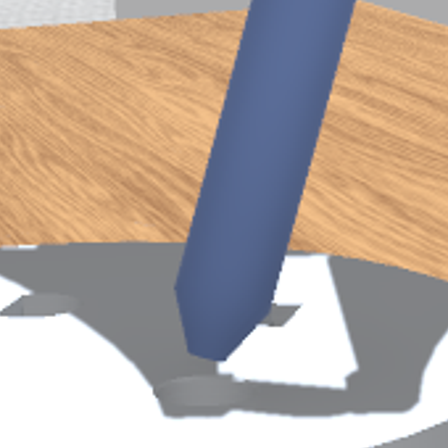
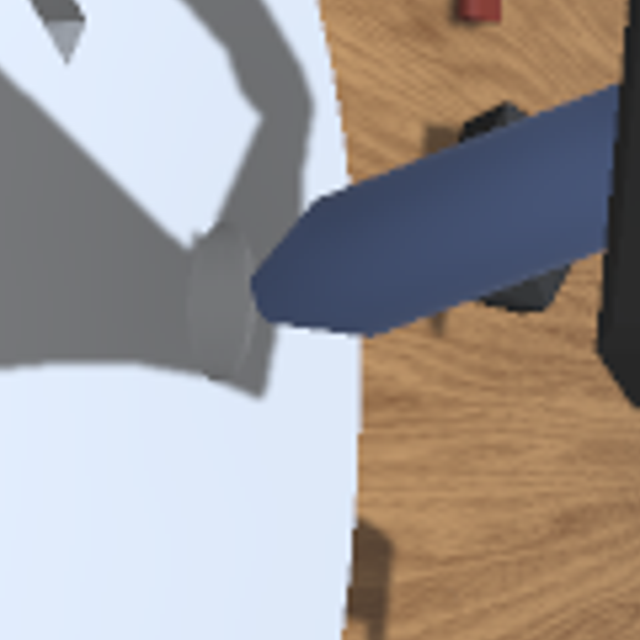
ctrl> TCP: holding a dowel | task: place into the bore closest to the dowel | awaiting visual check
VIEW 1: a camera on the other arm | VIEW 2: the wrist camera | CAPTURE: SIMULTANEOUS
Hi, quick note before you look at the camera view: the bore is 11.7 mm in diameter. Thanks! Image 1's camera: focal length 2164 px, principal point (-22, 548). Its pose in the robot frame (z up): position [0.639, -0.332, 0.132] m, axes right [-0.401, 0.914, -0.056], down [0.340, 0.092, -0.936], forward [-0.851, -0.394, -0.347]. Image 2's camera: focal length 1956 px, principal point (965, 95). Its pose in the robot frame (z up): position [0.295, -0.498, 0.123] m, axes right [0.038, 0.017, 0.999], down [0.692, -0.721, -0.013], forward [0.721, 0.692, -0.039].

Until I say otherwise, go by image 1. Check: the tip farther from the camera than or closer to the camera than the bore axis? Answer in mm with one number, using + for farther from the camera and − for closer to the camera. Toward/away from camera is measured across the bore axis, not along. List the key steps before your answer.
Image 1: tip at (206, 357), bore at (206, 390)
Image 2: tip at (267, 297), bore at (223, 302)
Let g be the gap along the axis, d the offset away from image 1's camera, and s the offset to the right in image 1
s ≈ 0.0 mm
In image 1 it looks 3.7 mm out along the axis: 0.96 g + 0.28 d = 3.7
In image 2 it looks 3.1 mm out along the axis: 0.92 g - 0.37 d + 0.13 s = 3.1
Solving: g = 3.7 mm, d = 0.7 mm
So: 0.7
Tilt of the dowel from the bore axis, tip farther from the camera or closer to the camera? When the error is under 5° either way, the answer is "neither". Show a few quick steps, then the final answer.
If it were straight, the dowel would be seen about 74° from end-on
It's seen about 87° from end-on
Its rear end leans 87 - 74 = 13° farther from the camera, so its tip points closer to the camera
So: Closer
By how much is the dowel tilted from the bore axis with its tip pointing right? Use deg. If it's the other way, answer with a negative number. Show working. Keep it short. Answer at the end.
Tip at (206, 357)
30 mm back along its center line: (276, 99)
If it were straight, that would be at (200, 94)
The difference has a component of 76.5 px right
At about 9.03 px/mm, that's 76.5 / 9.03 = 8.5 mm
Its rear end leans asin(8.5 / 30) = 16° that way, so its tip points left
So: -16
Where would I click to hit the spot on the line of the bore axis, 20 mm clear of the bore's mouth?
(202, 218)
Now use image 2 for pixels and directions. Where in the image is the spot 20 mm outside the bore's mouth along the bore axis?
(485, 299)
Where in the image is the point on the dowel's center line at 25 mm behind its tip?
(570, 182)
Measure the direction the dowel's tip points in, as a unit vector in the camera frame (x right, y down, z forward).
[-0.93, 0.35, 0.10]
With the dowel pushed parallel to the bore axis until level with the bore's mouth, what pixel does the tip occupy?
(219, 298)
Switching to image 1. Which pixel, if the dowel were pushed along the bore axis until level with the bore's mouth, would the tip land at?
(206, 388)
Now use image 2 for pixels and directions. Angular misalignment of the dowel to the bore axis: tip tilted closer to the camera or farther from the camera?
Farther
